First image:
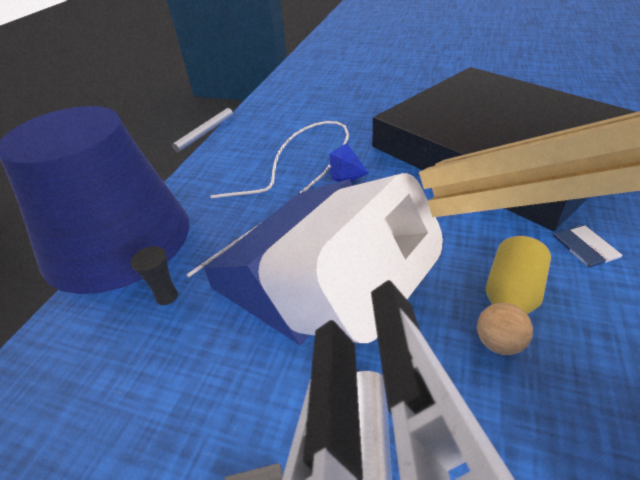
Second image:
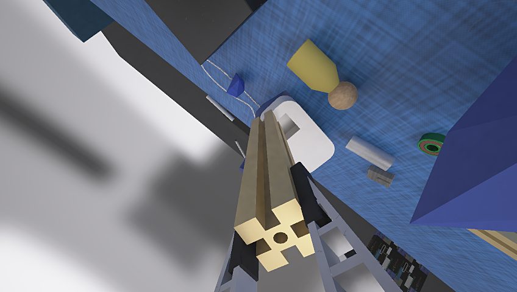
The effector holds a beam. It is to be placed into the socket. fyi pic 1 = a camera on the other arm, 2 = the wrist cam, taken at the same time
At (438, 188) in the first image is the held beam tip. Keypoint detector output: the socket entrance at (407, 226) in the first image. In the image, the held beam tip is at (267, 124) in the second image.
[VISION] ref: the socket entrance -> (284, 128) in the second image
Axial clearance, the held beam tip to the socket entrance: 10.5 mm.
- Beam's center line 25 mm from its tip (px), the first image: (493, 177)
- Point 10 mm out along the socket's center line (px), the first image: (426, 223)
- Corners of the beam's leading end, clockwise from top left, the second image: (251, 120), (271, 109), (282, 128), (263, 138)
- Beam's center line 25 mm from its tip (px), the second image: (267, 131)
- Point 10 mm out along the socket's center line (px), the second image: (285, 131)
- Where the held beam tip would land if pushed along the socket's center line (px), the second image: (266, 121)
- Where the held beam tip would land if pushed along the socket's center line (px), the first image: (418, 191)
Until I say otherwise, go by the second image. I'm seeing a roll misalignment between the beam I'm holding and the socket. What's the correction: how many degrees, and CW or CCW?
12.7° CCW
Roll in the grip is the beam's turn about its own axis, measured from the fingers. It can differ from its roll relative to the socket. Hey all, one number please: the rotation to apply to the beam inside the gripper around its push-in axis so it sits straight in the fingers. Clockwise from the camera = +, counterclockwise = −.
-8.6°
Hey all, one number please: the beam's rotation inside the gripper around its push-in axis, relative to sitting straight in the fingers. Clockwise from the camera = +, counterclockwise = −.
8.6°
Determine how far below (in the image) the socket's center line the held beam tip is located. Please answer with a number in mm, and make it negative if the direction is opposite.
-6.7
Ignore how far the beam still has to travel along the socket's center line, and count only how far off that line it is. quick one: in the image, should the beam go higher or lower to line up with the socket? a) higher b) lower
b
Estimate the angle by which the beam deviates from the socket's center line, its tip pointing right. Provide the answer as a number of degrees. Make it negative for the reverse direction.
-0.4
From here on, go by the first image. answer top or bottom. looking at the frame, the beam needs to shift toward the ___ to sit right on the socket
bottom
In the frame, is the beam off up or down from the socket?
up
